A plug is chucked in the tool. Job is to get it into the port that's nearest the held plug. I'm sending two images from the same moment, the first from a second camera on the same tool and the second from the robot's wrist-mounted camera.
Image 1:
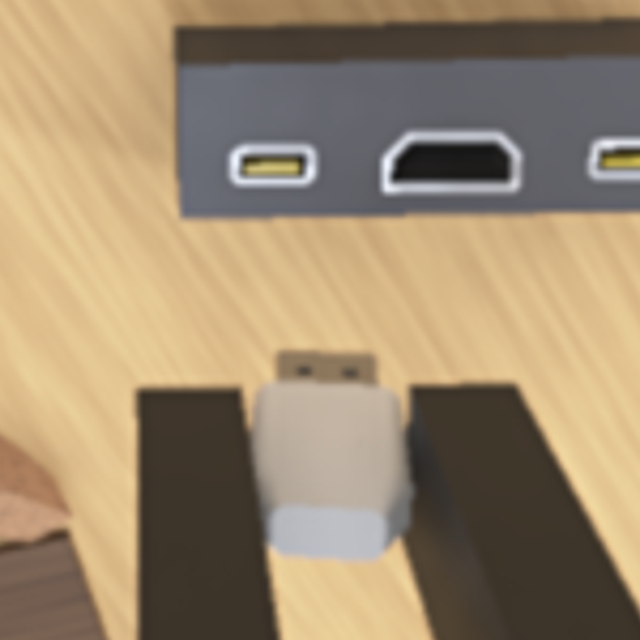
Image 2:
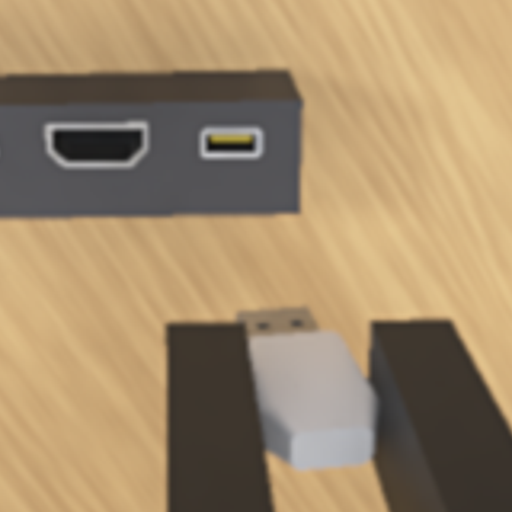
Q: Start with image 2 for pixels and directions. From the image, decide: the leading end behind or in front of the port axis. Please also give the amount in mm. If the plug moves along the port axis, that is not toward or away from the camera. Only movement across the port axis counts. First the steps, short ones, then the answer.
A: Image 2: leading end at (271, 320), port at (231, 143)
Image 1: leading end at (325, 366), port at (273, 165)
Let g be the gap along the axis, d the offset away from image 2's camera, and s the offset to the right in image 2
s ≈ 1.0 mm
In image 2 it looks 29.6 mm out along the axis: 0.32 g + 0.95 d - 0.01 s = 29.6
In image 1 it looks 25.3 mm out along the axis: 0.34 g - 0.94 d - 0.08 s = 25.3
Solving: g = 83.3 mm, d = 3.1 mm
Answer: Behind, 3.1 mm
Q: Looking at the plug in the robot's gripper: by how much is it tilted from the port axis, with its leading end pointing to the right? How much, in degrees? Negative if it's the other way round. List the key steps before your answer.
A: Leading end at (271, 320)
30 mm back along its center line: (320, 425)
If it were straight, that would be at (293, 425)
The difference has a component of 27.0 px to the right
At about 7.4 px/mm, that's 27.0 / 7.4 = 3.6 mm
Its rear end leans asin(3.6 / 30) = 7° that way, so its leading end points to the left
Answer: -7
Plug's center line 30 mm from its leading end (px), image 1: (327, 503)
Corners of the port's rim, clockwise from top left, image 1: (237, 152), (308, 151), (307, 178), (237, 179)
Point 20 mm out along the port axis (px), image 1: (284, 205)
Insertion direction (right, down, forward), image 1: [0.02, -0.34, 0.94]
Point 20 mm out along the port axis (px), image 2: (236, 172)
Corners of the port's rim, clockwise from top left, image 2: (204, 133), (257, 132), (257, 152), (204, 153)
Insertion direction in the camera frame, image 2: [0.02, -0.34, 0.94]
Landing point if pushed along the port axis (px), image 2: (237, 154)
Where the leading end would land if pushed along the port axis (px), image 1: (264, 150)
